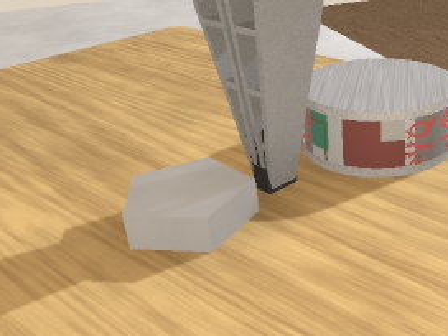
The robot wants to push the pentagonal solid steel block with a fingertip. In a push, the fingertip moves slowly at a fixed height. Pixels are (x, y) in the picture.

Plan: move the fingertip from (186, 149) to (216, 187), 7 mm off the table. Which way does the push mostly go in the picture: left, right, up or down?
down

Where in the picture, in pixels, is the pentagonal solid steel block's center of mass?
(188, 203)

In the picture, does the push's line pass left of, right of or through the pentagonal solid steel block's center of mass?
Right of it

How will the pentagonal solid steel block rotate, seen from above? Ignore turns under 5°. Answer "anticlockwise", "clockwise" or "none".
clockwise
